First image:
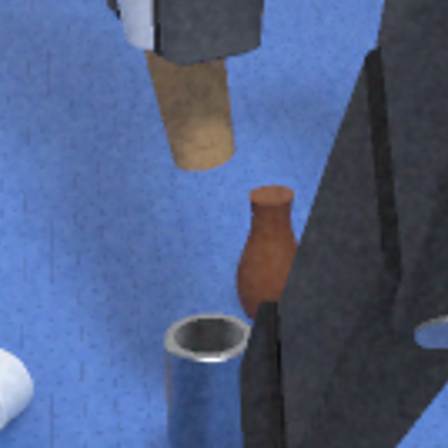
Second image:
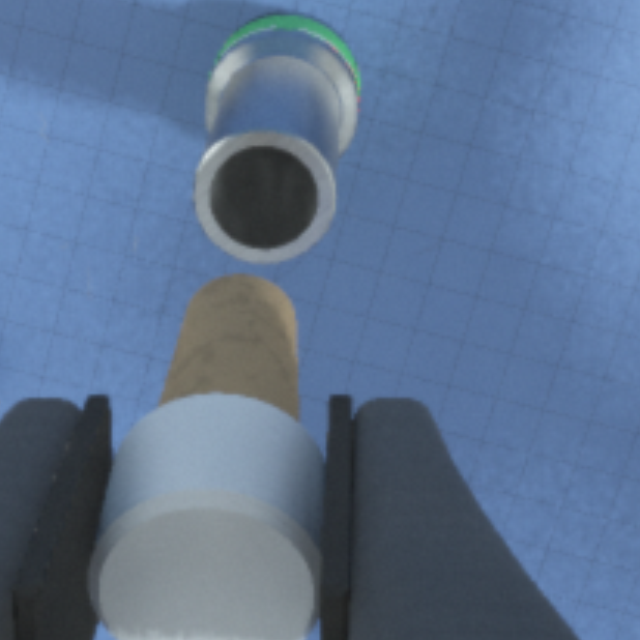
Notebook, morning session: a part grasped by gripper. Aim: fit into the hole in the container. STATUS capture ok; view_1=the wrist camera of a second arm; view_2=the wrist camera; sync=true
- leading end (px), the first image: (204, 155)
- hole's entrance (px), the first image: (209, 335)
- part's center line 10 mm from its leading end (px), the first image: (195, 106)
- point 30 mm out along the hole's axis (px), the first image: (205, 200)
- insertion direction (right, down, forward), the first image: [0.09, 0.79, 0.60]
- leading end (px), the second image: (240, 321)
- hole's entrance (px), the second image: (263, 197)
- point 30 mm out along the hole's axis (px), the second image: (246, 287)
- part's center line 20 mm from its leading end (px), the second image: (225, 442)
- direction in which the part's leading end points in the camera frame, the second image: [-0.01, -0.37, 0.93]
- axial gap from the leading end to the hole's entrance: 39.0 mm
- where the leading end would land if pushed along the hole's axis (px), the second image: (264, 198)
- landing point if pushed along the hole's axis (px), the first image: (208, 335)

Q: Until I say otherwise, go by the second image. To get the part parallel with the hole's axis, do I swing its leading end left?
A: no

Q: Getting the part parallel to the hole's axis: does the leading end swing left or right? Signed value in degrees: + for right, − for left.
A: +2

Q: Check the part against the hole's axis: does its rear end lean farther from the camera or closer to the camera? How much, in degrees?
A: 9° farther

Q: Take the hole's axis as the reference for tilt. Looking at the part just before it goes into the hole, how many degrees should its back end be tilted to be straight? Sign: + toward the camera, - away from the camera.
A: +9°

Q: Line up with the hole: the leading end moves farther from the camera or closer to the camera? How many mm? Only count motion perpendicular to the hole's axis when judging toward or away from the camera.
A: 0.0 mm
